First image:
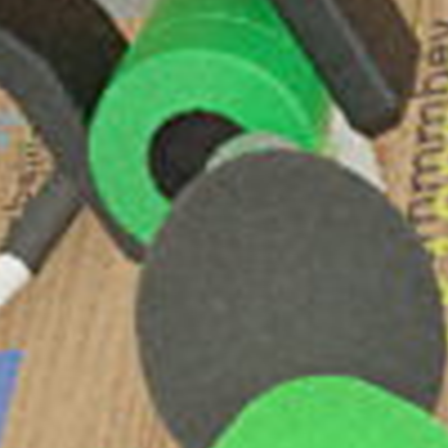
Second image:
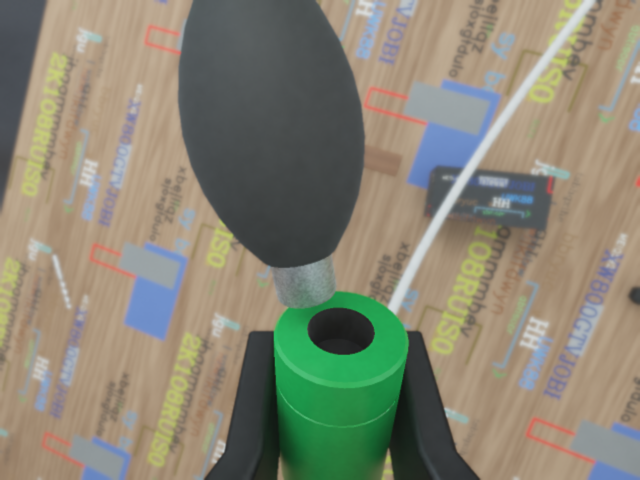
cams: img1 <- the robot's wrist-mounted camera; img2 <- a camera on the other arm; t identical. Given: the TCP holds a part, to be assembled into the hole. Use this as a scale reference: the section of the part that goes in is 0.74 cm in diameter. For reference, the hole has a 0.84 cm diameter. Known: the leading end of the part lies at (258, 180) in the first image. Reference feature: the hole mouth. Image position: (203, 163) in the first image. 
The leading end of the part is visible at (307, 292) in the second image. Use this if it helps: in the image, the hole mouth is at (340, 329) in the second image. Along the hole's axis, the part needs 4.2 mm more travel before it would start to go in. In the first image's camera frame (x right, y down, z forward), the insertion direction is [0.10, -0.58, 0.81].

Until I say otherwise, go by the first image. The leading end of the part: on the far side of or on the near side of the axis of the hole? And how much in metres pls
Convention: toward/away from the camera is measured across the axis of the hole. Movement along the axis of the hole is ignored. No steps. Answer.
0.002 m to the near side
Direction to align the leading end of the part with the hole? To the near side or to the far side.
far side
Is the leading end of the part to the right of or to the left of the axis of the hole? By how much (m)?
0.004 m right
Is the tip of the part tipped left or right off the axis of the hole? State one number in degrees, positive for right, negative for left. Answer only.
-12
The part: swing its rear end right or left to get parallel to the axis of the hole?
left
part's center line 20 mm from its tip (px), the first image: (292, 333)
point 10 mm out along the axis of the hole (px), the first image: (179, 228)
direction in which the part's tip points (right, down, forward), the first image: [-0.13, -0.58, 0.80]
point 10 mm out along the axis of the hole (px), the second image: (345, 260)
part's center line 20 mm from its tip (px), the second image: (274, 123)
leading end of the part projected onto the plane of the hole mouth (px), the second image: (307, 318)
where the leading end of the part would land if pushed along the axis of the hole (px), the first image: (265, 154)
